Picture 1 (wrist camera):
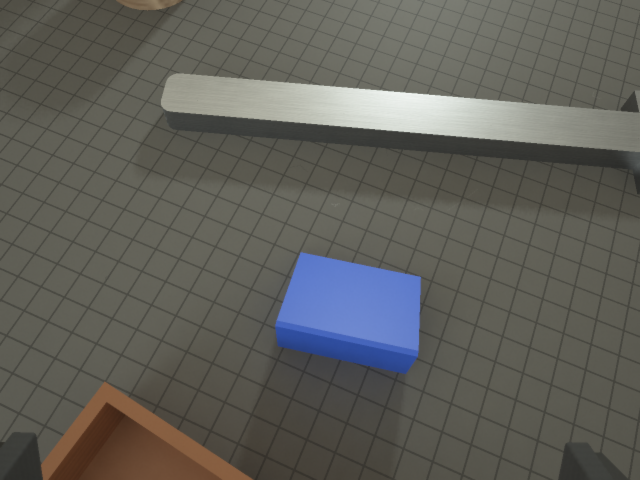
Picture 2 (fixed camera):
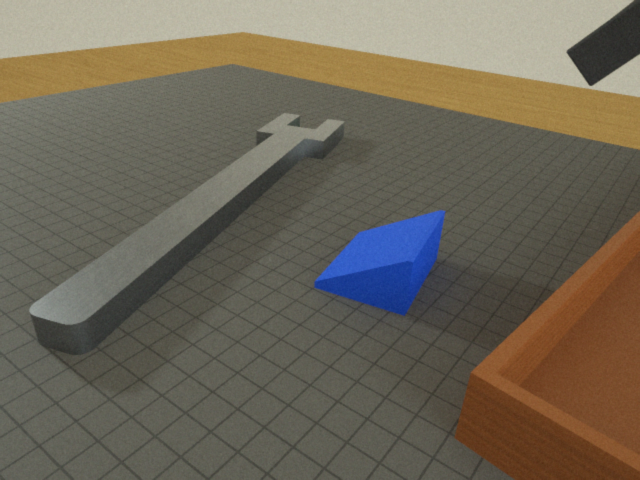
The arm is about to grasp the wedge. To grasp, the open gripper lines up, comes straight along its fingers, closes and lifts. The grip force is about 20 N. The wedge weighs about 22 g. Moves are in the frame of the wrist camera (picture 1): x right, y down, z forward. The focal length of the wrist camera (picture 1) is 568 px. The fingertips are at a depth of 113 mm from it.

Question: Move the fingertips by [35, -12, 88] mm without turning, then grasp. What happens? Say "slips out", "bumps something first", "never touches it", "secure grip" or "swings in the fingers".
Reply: secure grip

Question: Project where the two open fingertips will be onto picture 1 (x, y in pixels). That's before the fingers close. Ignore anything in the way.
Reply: [263, 333] and [551, 339]
